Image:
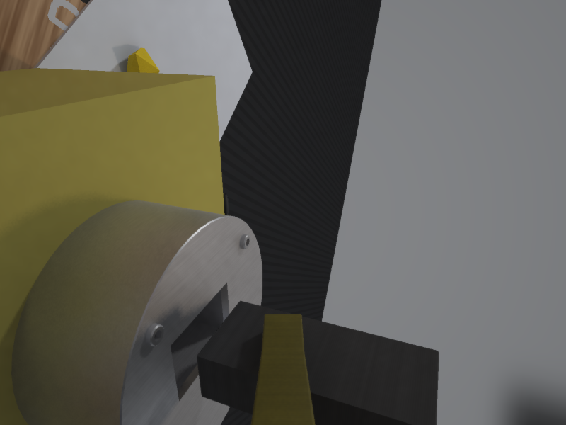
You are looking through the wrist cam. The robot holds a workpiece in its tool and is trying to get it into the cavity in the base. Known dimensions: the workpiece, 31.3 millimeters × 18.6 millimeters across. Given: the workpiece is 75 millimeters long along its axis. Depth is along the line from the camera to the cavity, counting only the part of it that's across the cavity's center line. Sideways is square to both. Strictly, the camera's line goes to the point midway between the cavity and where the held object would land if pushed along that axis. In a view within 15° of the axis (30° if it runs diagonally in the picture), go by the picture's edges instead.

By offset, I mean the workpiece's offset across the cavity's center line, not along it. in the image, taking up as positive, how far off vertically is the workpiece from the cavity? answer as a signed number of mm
-1.0 mm
